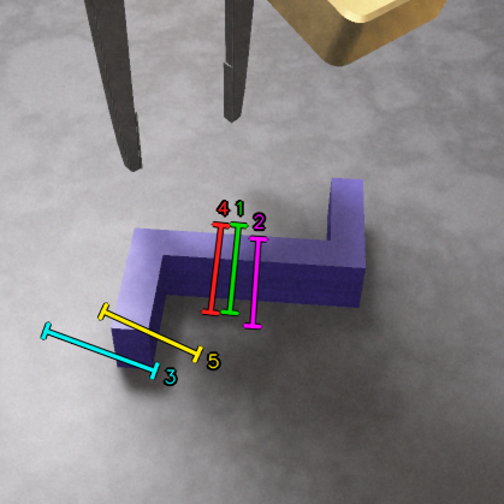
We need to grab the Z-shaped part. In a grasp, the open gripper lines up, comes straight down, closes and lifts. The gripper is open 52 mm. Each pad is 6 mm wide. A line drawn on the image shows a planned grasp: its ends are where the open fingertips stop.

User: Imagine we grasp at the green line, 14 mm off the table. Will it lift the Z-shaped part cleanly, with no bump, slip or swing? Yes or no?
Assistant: Yes
